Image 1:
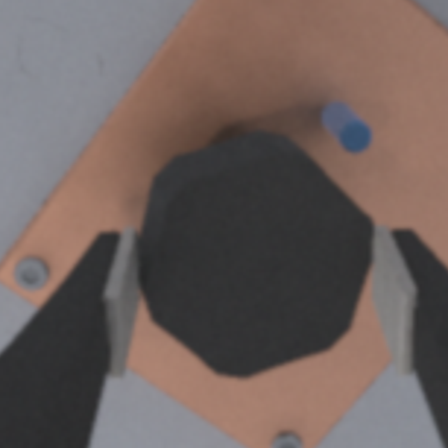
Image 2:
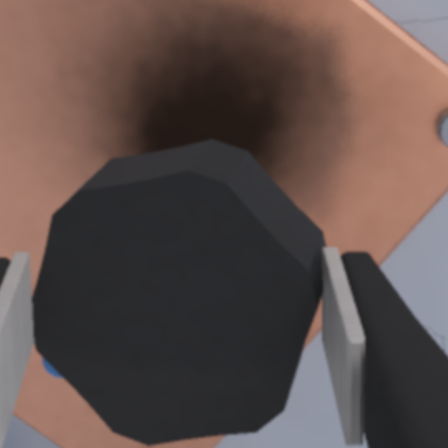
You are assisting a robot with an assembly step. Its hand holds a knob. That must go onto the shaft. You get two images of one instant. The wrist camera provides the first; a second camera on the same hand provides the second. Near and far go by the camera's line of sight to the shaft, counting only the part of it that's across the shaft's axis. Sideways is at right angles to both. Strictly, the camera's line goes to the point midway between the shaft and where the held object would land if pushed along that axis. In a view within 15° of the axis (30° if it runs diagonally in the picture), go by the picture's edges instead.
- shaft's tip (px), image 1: (356, 137)
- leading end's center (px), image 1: (241, 239)
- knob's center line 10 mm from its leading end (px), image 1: (257, 262)
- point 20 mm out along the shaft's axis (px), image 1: (383, 166)
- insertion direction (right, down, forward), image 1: [-0.06, -0.32, 0.95]
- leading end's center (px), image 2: (193, 269)
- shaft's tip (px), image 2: (60, 363)
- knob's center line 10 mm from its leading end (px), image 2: (174, 301)
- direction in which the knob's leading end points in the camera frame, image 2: [0.21, -0.21, 0.95]
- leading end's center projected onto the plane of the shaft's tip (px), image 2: (195, 260)
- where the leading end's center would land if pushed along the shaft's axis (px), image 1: (240, 233)
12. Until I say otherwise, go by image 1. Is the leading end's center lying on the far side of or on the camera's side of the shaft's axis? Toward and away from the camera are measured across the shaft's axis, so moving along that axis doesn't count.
far side
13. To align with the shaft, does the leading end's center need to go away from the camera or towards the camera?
towards
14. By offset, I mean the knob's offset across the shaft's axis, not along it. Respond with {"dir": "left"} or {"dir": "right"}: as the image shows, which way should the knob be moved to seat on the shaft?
{"dir": "right"}
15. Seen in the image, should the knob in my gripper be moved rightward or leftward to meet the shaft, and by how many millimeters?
Rightward, 23 mm
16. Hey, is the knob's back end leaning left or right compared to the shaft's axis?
right
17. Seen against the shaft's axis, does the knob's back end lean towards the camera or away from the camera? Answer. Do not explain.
away
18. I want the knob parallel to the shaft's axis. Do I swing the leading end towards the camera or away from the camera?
away
